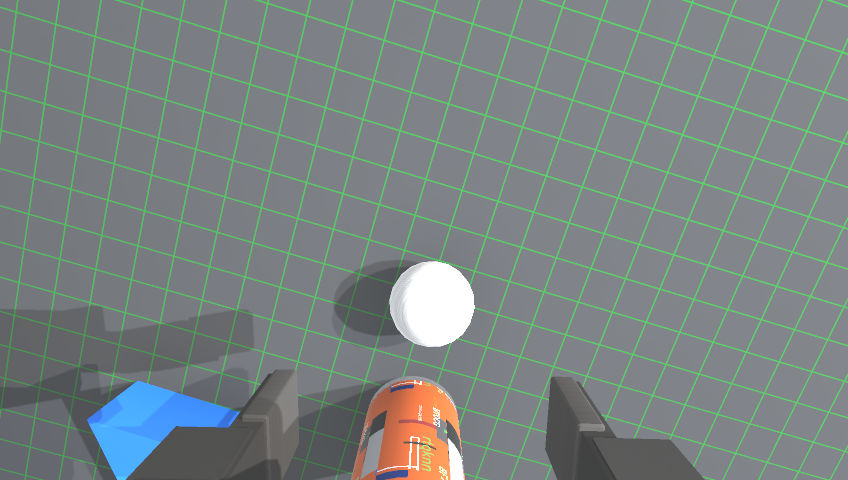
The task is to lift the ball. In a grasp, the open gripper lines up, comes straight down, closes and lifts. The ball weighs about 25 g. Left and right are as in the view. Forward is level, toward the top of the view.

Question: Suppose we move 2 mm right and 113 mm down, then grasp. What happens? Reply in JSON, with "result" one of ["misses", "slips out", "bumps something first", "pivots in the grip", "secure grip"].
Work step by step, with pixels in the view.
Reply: Open fingertips: (364, 291) and (496, 294)
Their height above the table: 13 mm
Way in: clear.
The fingers overlap it by 30 mm from their tips.
Width at the pads: 42 mm
Once gripped, the pads press on it head-on.
Weight: about 25 g
Center of mass: (431, 303), 3 mm horizontally from the middle of where it's gripped
The pads can hold that.
Answer: {"result": "secure grip"}

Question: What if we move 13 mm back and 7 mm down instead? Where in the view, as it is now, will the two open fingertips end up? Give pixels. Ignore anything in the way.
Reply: (308, 435) and (541, 442)

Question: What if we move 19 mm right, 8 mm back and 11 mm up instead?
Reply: (362, 458) and (631, 466)
